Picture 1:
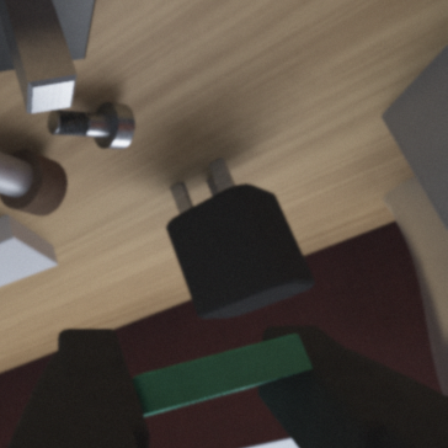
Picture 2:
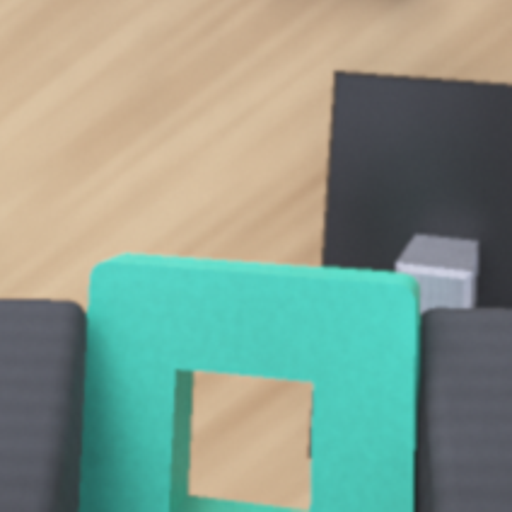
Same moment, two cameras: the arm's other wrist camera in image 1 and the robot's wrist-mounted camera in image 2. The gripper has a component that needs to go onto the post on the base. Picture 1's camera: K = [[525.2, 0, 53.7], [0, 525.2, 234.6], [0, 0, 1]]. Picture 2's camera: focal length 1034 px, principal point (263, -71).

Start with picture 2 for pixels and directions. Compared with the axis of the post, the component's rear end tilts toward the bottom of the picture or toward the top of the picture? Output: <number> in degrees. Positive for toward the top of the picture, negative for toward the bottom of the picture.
0

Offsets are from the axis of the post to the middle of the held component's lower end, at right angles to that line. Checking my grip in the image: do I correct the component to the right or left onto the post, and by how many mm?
Right, 9.6 mm

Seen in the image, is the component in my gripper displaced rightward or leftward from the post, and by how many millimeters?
Leftward, 9.6 mm

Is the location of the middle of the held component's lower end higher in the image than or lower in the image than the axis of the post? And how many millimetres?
Higher, 0.7 mm

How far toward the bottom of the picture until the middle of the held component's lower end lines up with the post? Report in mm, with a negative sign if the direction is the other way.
0.7

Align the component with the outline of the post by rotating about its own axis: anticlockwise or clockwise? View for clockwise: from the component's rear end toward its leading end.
Clockwise
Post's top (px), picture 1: (52, 97)
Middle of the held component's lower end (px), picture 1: (194, 366)
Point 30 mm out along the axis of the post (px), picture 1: (93, 231)
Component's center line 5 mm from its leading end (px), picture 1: (205, 397)
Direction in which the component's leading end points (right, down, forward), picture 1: [-0.25, -0.90, 0.36]
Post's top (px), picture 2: (431, 307)
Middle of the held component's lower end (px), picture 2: (256, 430)
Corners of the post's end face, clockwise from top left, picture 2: (401, 271), (464, 279), (461, 344), (398, 336)
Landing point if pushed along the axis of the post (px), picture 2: (356, 298)
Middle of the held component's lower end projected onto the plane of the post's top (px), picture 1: (98, 89)
